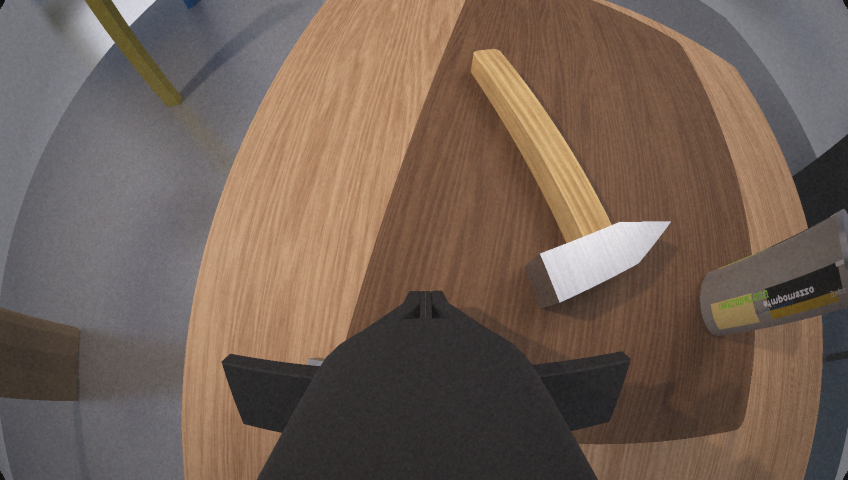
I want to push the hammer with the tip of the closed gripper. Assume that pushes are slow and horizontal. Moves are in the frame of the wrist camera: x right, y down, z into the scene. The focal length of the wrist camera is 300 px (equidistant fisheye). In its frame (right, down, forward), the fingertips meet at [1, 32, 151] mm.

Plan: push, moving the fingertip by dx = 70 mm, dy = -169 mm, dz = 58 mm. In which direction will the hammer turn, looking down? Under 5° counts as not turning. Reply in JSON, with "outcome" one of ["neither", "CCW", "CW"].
{"outcome": "CW"}
